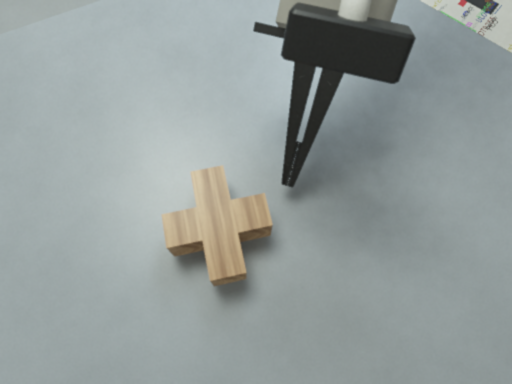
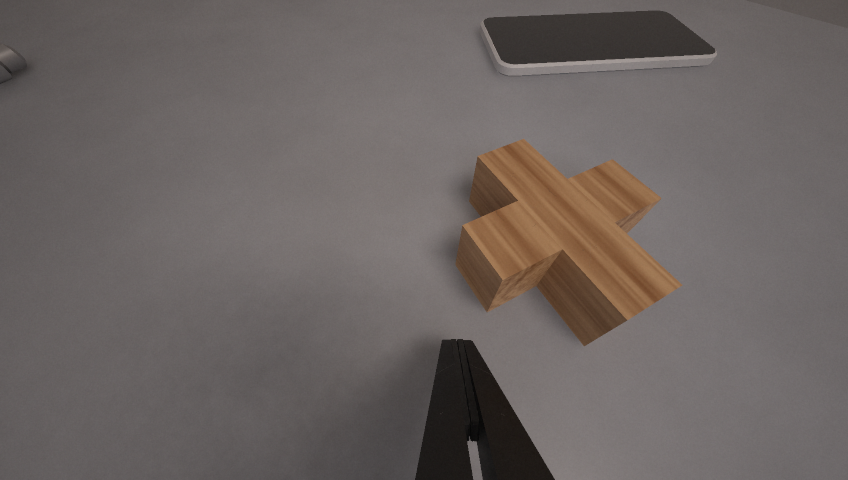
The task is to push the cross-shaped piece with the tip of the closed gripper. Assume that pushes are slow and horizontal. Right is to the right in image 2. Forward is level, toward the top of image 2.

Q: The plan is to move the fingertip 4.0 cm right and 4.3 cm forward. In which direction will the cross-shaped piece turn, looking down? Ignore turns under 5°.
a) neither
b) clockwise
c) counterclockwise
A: a

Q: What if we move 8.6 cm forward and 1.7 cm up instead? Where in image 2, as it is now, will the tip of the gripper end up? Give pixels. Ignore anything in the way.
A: [448, 130]

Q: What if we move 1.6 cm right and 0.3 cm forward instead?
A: [504, 336]

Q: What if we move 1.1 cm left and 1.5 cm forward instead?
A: [422, 300]

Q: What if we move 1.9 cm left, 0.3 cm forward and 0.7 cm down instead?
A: [400, 342]
